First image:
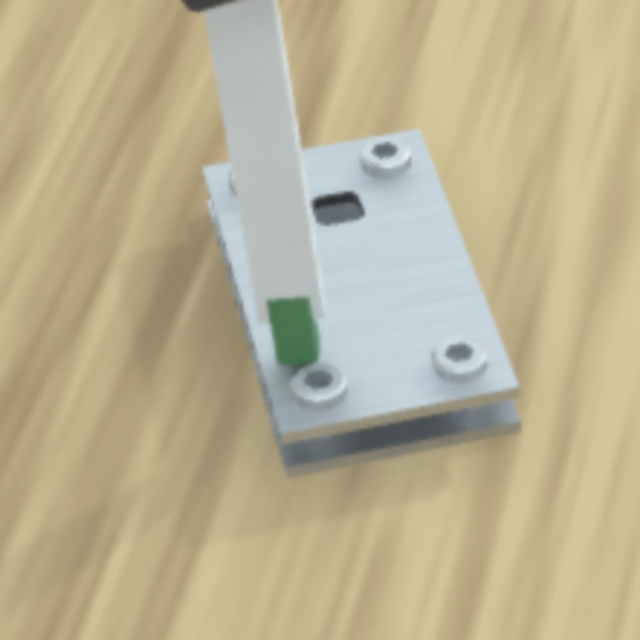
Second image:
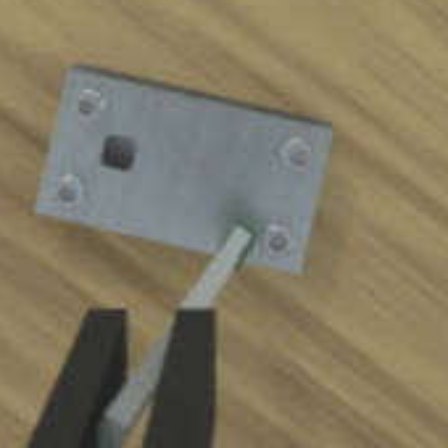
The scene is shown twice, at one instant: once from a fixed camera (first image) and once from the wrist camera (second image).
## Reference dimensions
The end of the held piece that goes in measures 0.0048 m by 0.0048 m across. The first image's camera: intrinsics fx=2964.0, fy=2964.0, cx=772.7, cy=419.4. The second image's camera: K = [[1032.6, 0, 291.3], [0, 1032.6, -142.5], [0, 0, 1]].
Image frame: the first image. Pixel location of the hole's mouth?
[337, 208]
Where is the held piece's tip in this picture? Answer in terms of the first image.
[299, 353]
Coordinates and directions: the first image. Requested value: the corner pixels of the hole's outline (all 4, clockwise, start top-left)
[310, 198], [355, 190], [364, 217], [319, 225]
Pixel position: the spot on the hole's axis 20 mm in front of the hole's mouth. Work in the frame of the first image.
[324, 72]
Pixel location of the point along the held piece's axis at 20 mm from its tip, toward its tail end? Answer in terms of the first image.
[273, 199]
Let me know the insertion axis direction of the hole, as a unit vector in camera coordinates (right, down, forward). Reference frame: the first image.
[-0.02, 0.74, 0.68]
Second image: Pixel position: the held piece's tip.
[241, 237]
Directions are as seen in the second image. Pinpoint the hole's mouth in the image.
[118, 153]
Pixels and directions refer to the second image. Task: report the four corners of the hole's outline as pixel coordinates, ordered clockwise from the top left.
[107, 135], [136, 141], [129, 171], [100, 164]
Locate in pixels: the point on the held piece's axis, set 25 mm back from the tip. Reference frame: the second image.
[206, 291]
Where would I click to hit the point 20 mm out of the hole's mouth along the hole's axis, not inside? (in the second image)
[98, 187]
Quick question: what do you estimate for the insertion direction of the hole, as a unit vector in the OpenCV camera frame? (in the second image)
[0.00, 0.00, 1.00]
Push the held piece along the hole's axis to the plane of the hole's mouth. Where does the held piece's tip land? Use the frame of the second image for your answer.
[242, 236]
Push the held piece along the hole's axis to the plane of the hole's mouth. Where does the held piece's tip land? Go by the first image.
[299, 357]
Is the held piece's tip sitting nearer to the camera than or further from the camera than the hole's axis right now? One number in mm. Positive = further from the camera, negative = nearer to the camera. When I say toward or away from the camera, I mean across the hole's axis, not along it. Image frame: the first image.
-26.6
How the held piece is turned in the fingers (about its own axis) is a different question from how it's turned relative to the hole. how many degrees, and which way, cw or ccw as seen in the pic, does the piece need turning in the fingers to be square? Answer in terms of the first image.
28° ccw
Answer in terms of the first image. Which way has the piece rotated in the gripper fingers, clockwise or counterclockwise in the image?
Clockwise
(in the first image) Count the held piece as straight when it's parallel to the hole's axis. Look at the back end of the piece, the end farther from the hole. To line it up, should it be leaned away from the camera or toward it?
Toward it
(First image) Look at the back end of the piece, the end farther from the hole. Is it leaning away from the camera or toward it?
Away
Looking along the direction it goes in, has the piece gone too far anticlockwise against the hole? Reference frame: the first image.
No
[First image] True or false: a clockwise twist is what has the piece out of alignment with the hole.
True
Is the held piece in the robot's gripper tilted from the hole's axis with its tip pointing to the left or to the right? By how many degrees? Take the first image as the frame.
Right, 2°
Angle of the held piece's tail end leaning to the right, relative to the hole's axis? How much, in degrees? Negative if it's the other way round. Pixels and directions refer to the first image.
-2
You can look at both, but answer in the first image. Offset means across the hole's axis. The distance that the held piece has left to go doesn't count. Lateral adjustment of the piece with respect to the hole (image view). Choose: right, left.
Right
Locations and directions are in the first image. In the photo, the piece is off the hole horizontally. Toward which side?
The left side
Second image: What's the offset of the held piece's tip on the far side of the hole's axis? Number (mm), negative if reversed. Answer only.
7.4
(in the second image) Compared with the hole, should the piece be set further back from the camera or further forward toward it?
Further forward
